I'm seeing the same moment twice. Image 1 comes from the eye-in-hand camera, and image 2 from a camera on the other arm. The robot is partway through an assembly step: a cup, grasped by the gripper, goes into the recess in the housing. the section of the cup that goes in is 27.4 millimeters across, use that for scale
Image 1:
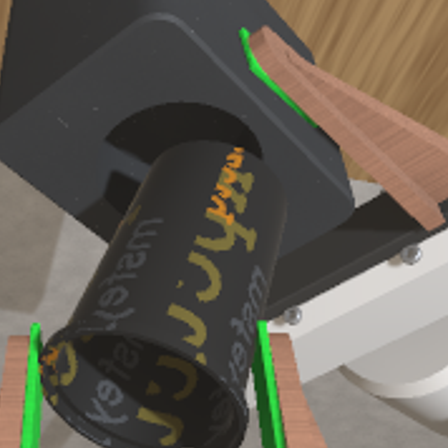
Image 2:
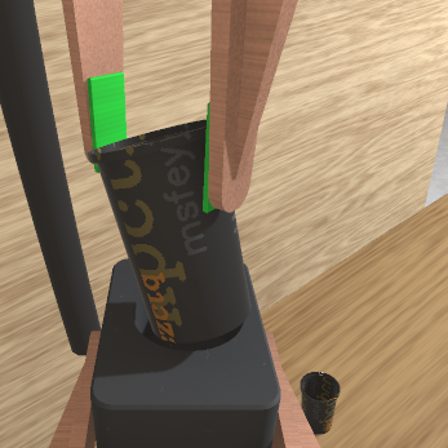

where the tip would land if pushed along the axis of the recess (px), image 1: (213,182)
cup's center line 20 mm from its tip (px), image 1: (188,271)
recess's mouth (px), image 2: (188,311)
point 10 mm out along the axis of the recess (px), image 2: (189,283)
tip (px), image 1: (215,197)
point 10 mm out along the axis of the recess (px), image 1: (181,205)
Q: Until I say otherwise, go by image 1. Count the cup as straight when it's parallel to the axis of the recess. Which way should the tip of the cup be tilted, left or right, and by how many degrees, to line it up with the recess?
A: Left, 19 degrees
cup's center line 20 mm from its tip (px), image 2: (183,247)
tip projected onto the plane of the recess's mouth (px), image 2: (200,327)
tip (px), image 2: (200,315)
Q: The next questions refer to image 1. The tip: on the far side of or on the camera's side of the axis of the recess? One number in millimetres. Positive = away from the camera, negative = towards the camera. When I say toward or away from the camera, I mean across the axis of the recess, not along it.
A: 4
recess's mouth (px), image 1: (179,169)
